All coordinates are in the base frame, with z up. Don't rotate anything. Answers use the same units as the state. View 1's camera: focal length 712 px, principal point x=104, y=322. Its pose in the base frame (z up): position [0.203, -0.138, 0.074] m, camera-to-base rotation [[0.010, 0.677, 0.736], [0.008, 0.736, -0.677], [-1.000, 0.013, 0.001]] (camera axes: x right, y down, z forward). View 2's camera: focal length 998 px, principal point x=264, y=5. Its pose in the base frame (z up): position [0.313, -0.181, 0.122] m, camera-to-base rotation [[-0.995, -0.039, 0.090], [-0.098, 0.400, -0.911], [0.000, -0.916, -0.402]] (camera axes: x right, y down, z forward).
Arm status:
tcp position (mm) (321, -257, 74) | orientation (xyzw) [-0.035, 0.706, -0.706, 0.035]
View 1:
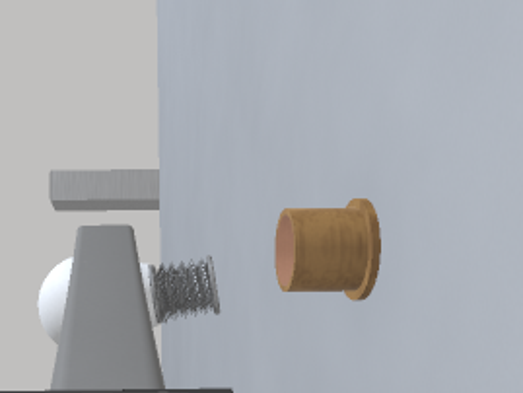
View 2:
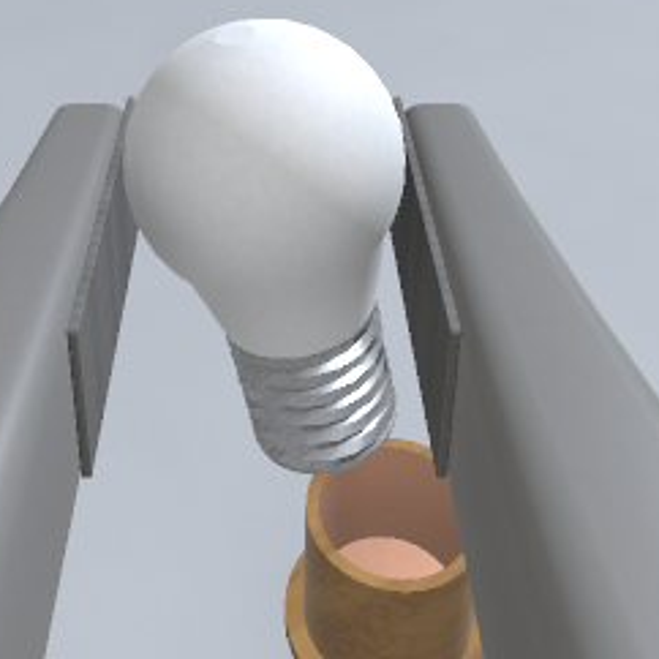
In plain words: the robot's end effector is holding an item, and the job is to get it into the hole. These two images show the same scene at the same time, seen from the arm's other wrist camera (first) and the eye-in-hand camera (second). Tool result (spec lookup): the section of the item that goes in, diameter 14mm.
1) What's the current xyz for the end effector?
(321, -257, 74)
